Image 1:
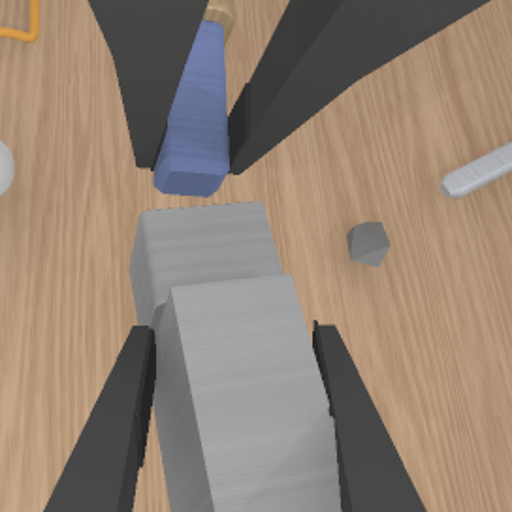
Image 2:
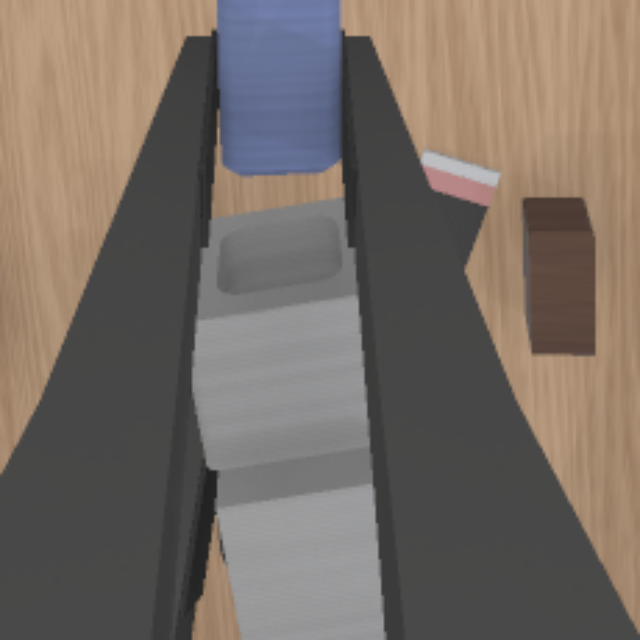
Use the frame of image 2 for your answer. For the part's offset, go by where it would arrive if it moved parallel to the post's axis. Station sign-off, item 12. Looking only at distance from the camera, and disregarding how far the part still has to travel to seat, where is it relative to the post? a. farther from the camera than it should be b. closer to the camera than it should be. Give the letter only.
b
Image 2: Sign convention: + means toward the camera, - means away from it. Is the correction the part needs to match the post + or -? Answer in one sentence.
The correction is -.
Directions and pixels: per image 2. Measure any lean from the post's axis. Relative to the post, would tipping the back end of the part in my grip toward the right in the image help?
No
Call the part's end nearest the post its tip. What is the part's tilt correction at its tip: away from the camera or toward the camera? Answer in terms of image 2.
The tip needs 8° toward the camera.
